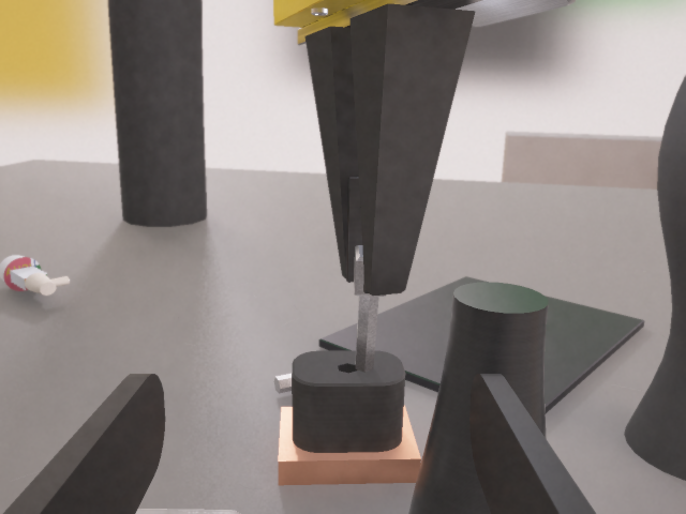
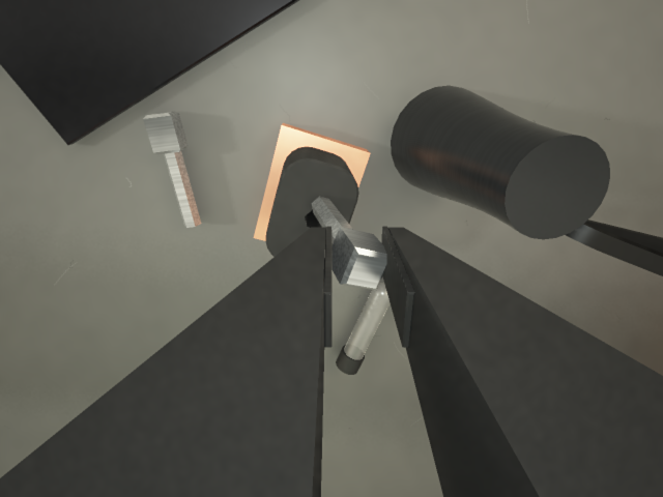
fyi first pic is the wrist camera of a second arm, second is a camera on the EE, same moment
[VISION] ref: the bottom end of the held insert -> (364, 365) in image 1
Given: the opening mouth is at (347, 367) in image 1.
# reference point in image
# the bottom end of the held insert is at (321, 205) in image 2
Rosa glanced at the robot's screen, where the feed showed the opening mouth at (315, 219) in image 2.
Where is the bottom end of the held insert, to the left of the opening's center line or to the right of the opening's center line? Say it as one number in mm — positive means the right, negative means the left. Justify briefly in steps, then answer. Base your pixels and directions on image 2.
Tip at (321, 205), opening at (315, 219)
Gap along the axis ≈ 0.9 mm
Pushed straight in, it lands at (321, 205)
Its miss has a component of 7.5 px to the right
Scale that way ≈ 2.99 px/mm
Offset = 7.5 / 2.99 = 2.5 mm
Answer: 2.5
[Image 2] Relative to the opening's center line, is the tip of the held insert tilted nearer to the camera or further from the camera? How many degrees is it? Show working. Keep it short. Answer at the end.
Tip at (321, 205)
30 mm back along its center line: (349, 245)
If it were straight, that would be at (326, 241)
The difference has a component of 8.1 px further from the camera
At about 3.55 px/mm, that's 8.1 / 3.55 = 2.3 mm
Its tail end leans asin(2.3 / 30) = 4° that way, so its tip points nearer to the camera
Answer: Nearer, 4 deg
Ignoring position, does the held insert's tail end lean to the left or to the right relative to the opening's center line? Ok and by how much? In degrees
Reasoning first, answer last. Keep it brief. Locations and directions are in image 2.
Tip at (321, 205)
30 mm back along its center line: (349, 245)
If it were straight, that would be at (326, 241)
The difference has a component of 21.9 px to the right
At about 3.88 px/mm, that's 21.9 / 3.88 = 5.6 mm
Its tail end leans asin(5.6 / 30) = 11° that way, so its tip points to the left
Answer: Right, 11 deg
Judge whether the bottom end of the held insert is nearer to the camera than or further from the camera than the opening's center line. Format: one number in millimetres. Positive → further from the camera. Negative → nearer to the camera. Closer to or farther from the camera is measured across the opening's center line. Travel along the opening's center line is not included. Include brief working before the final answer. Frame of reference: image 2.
Image 2: tip at (321, 205), opening at (315, 219)
Image 1: tip at (364, 365), opening at (347, 367)
Let g be the gap along the axis, d the offset away from image 2's camera, and s the offset to the right in image 2
s ≈ 2.5 mm
In image 2 it looks -4.3 mm out along the axis: 0.34 g + 0.94 d - 0.03 s = -4.3
In image 1 it looks 0.8 mm out along the axis: 0.9 g - 0.21 d - 0.39 s = 0.8
Solving: g = 0.9 mm, d = -4.8 mm
Answer: -4.8
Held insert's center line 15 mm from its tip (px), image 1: (366, 328)
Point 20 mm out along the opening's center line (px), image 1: (349, 312)
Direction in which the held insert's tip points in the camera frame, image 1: [-0.04, 0.88, 0.47]
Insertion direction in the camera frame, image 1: [-0.02, 0.96, 0.28]
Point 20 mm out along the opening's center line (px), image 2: (317, 243)
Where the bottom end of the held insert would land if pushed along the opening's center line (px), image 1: (364, 368)
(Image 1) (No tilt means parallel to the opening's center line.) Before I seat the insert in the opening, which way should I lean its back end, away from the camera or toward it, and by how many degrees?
Away from the camera, by 12 degrees.
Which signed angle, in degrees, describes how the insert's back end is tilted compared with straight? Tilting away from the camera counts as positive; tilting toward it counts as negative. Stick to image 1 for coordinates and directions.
-12°
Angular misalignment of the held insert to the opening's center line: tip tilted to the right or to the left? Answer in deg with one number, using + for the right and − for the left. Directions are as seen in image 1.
-1
